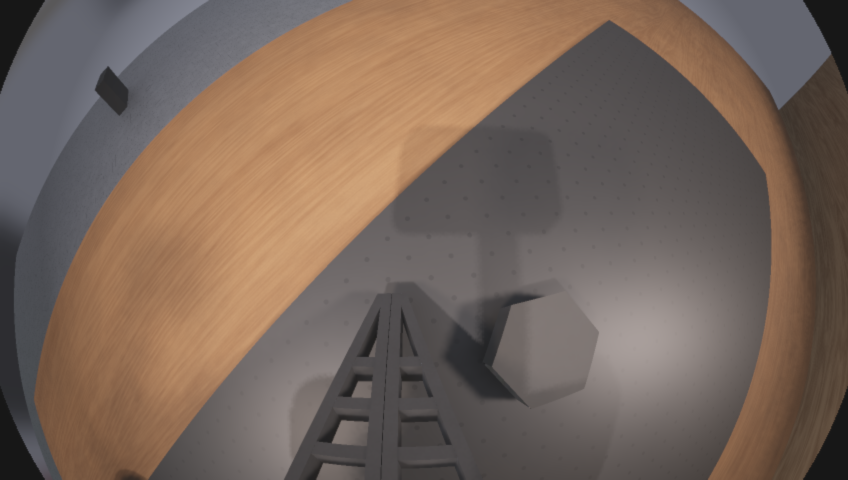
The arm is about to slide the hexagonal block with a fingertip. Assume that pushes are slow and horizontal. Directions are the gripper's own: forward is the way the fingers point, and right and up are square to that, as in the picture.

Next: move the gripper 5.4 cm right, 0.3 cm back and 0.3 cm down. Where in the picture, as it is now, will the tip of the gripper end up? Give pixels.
(538, 303)

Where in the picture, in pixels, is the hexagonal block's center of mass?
(542, 348)

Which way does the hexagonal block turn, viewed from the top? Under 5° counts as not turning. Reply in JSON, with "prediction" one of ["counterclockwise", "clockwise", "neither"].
{"prediction": "clockwise"}
